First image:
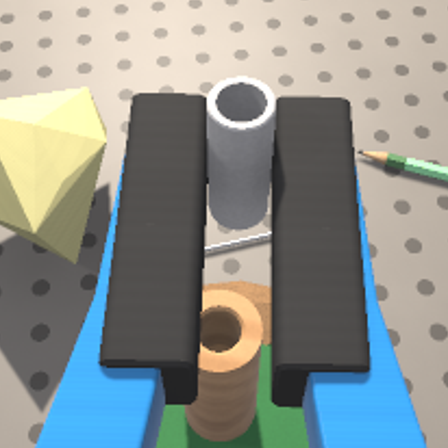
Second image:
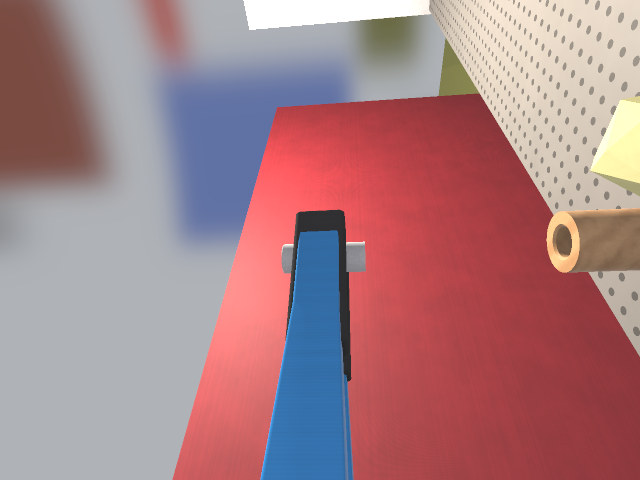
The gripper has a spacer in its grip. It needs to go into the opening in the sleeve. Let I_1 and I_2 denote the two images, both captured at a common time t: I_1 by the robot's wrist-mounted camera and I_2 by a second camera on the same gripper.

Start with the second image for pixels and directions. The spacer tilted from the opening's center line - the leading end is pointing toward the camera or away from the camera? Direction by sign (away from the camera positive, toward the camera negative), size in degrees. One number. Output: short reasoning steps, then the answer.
If it were straight, the spacer would be seen about 89° from end-on
It's seen about 89° from end-on
Its rear end leans 89 - 89 = 0°
Final answer: 0
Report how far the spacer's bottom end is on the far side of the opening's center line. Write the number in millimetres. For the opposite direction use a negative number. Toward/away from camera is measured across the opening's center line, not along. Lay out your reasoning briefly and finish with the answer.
The second image: leading end at [365, 256], opening at [561, 241]
The first image: leading end at [238, 204], opening at [219, 329]
Let g be the gap along the axis, d the offset away from the second image's camera, and s the offset downward in the second image
s ≈ 2.3 mm
In the second image it looks 50.5 mm out along the axis: 0.89 g + 0.45 d = 50.5
In the first image it looks 3.2 mm across the axis (right is positive): -0.79 d - 0.62 s = 3.2
Solving: g = 59.7 mm, d = -5.9 mm
Final answer: -5.9
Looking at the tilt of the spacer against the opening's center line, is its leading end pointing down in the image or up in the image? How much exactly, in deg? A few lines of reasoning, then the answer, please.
Leading end at [365, 256]
20 mm back along its center line: [299, 258]
If it were straight, that would be at [299, 258]
The difference has a component of 0.4 px up in the image
At about 3.28 px/mm, that's 0.4 / 3.28 = 0.1 mm
Its rear end leans asin(0.1 / 20) = 0° that way
Final answer: 0°
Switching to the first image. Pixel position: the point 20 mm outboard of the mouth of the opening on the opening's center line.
[218, 288]
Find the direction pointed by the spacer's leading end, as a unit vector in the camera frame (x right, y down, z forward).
[-0.02, 0.61, 0.79]
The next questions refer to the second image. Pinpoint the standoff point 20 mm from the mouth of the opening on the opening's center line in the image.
[493, 244]
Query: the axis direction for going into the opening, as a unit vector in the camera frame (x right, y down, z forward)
[1.00, -0.04, -0.08]
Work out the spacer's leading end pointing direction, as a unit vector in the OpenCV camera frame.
[1.00, -0.03, -0.08]
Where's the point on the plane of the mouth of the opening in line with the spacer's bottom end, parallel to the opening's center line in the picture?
[573, 249]
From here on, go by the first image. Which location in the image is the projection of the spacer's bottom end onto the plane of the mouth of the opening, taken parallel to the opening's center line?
[235, 353]
